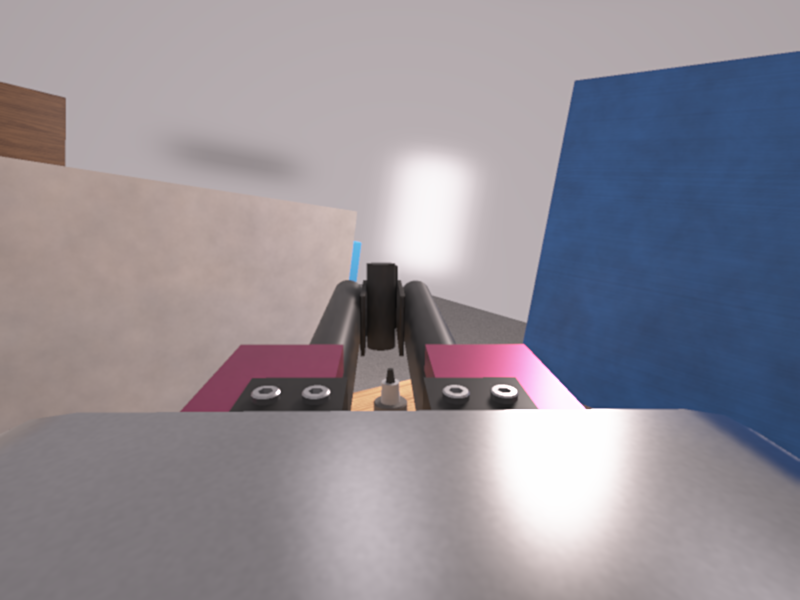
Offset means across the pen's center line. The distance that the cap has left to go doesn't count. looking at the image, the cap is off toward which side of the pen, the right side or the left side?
the left side
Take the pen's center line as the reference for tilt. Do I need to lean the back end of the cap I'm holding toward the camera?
Yes.
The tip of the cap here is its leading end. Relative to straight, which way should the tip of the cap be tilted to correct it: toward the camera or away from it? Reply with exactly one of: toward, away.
away
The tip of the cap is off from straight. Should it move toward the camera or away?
away
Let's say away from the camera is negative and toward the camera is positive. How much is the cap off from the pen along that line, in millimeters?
+1.9 mm
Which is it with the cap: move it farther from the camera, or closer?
Move it farther from the camera, 1.9 mm.
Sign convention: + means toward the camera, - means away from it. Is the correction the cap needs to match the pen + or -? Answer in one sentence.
The correction is -.
